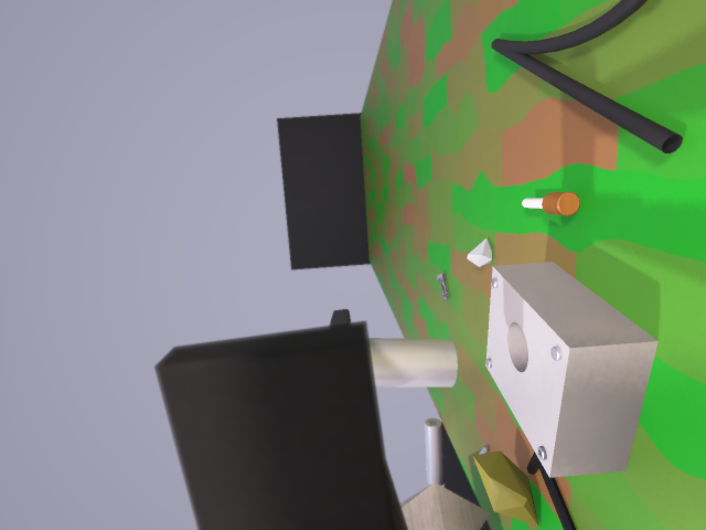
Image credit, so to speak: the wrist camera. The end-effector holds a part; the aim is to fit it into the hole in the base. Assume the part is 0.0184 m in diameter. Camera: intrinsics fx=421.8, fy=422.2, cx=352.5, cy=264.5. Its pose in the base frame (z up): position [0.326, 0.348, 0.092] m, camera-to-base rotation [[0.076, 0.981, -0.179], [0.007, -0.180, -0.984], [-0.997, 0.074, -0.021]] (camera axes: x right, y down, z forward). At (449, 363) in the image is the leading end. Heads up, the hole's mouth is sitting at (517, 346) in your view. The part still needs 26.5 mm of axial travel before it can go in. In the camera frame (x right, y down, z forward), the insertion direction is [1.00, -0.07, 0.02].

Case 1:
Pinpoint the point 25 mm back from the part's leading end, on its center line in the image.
(387, 362)
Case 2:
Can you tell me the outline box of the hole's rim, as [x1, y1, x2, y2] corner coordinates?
[507, 322, 528, 372]
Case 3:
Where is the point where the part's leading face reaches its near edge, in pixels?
(457, 362)
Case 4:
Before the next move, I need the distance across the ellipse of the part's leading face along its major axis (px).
48 px
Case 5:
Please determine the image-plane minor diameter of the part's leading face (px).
15 px
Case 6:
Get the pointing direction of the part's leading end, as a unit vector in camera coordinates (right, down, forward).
[0.99, 0.04, 0.10]
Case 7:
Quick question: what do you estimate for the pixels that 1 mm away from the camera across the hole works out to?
1.0
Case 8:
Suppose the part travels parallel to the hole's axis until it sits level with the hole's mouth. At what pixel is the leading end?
(515, 357)
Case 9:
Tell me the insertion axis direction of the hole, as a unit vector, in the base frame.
[0.00, 0.00, -1.00]
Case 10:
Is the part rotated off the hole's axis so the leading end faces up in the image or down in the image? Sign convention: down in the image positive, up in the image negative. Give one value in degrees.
5
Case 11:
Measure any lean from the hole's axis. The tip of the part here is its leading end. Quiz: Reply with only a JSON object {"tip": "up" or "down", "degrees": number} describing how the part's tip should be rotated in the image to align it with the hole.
{"tip": "up", "degrees": 5}
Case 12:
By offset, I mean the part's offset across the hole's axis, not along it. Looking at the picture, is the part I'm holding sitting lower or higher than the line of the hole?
lower
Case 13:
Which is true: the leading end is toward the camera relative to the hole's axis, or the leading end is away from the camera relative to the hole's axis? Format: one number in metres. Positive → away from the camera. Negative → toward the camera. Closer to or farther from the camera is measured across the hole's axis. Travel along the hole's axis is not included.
0.0035
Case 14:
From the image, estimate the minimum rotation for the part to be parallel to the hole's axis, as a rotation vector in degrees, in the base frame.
[6, 5, 0]
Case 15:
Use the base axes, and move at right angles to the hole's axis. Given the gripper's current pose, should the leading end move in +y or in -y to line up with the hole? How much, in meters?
+y, 0.0033 m
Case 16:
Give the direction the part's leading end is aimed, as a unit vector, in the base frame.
[0.09, -0.10, -0.99]
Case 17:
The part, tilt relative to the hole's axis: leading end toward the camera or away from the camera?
away
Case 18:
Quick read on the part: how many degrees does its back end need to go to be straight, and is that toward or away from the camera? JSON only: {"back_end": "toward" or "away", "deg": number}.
{"back_end": "away", "deg": 6}
